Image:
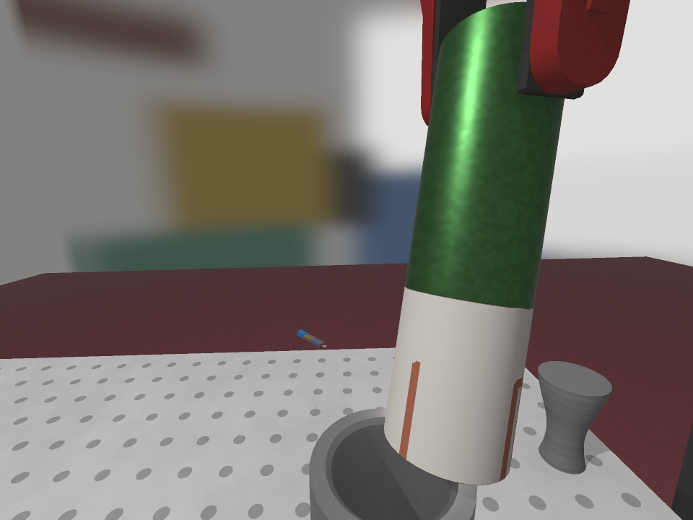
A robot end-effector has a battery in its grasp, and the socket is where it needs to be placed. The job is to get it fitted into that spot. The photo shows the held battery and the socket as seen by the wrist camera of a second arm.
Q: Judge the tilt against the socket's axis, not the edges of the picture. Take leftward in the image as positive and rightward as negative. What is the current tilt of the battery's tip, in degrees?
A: 5°

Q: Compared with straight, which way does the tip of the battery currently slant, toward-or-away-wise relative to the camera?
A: Toward the camera

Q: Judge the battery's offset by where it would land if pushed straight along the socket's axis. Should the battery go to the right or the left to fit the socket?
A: It should go to the left.

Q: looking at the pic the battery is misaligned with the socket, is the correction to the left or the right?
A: to the left

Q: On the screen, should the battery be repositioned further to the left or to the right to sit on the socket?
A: It should be repositioned further to the left.
